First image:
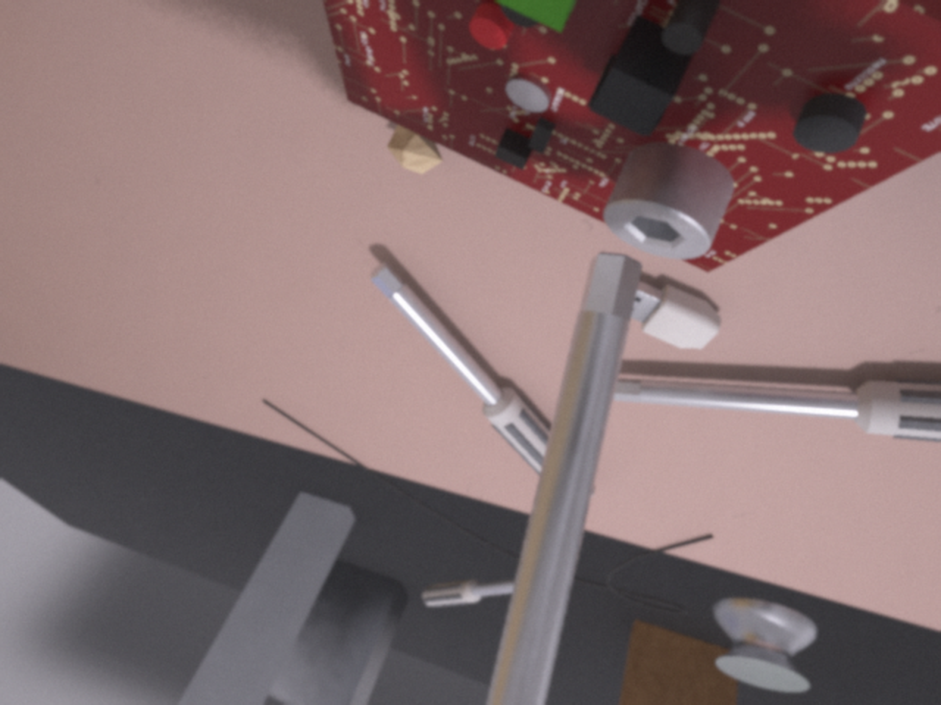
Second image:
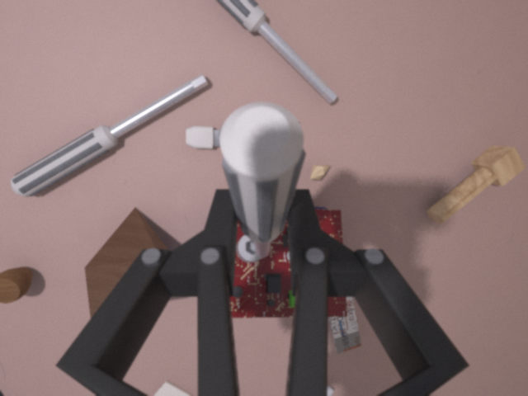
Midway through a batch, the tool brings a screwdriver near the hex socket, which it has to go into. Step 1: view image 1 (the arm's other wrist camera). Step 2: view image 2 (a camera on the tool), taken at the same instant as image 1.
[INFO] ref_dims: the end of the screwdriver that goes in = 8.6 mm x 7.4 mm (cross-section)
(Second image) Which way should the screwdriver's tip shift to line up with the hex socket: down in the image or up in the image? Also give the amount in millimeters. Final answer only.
up, 4 mm
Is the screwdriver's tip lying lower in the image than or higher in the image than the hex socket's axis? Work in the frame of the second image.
lower
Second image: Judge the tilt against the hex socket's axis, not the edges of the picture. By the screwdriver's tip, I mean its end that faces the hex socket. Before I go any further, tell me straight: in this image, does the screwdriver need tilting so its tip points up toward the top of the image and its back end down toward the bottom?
Yes
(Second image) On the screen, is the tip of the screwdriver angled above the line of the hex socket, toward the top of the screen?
No
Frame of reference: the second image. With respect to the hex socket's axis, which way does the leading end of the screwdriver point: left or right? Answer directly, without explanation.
right
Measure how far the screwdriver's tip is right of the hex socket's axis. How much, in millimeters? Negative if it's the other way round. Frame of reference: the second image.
5
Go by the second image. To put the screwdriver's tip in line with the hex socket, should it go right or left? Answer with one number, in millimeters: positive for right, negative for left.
-5
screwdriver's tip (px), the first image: (617, 259)
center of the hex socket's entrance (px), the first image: (654, 232)
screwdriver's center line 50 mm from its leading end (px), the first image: (547, 565)
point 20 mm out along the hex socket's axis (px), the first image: (608, 336)
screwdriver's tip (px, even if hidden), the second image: (262, 251)
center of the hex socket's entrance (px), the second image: (252, 246)
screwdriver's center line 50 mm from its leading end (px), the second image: (262, 236)
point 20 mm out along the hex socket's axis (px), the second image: (258, 242)
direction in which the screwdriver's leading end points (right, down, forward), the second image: [0.00, 0.30, 0.95]
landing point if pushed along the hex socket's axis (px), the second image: (259, 253)
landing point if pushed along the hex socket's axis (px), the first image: (637, 212)
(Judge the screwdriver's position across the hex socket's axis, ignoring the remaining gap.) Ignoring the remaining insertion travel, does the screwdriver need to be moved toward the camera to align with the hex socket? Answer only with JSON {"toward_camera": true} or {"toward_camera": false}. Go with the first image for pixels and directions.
{"toward_camera": false}
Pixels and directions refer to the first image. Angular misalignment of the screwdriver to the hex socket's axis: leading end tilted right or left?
left
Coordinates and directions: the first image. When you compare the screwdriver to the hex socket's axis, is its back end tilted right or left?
right
